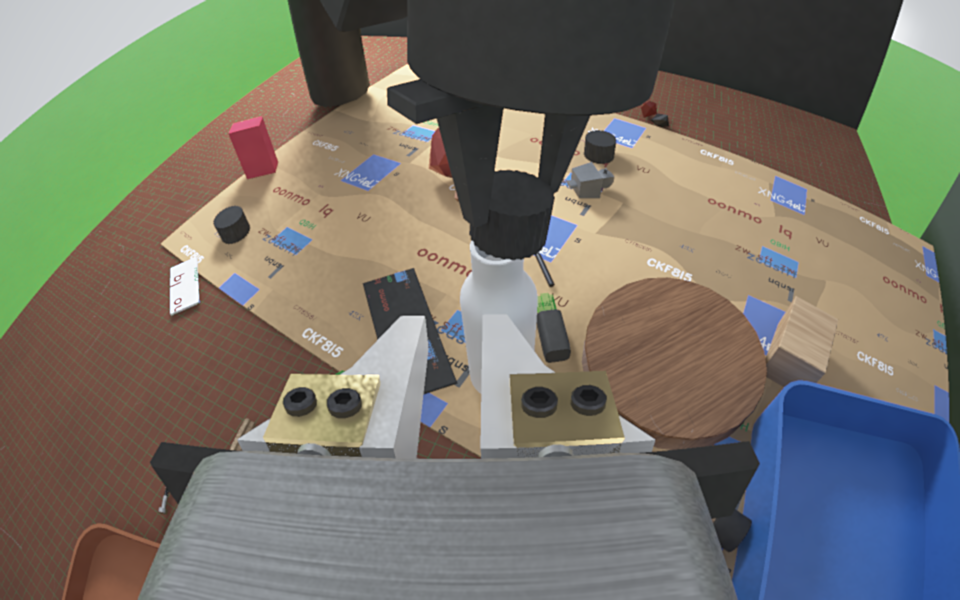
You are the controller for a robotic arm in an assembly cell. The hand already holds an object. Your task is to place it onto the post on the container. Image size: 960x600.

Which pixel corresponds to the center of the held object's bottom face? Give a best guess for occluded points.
(508, 234)
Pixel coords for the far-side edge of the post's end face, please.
(496, 227)
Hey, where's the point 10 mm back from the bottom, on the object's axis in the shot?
(510, 212)
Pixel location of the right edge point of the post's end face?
(522, 244)
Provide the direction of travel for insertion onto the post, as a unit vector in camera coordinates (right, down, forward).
[0.04, 0.63, 0.77]
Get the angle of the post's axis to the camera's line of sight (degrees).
46
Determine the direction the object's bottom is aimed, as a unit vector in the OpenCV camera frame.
[-0.07, 0.69, 0.72]
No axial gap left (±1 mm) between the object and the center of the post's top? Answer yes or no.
No
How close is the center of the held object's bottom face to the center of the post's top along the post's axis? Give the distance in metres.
0.0240 m
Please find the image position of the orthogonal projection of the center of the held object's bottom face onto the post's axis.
(495, 202)
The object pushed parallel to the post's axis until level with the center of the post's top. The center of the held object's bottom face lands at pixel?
(508, 277)
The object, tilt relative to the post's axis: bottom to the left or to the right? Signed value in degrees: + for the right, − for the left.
-7
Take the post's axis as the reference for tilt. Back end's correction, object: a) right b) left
b
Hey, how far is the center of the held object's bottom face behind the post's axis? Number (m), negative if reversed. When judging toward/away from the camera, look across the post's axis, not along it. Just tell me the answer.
-0.0190
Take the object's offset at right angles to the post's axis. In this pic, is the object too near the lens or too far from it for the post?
Too near
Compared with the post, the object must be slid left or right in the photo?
Left
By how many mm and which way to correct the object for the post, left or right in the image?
4.6 mm left
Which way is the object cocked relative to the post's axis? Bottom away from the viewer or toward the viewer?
Toward
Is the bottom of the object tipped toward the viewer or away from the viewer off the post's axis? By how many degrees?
4° toward
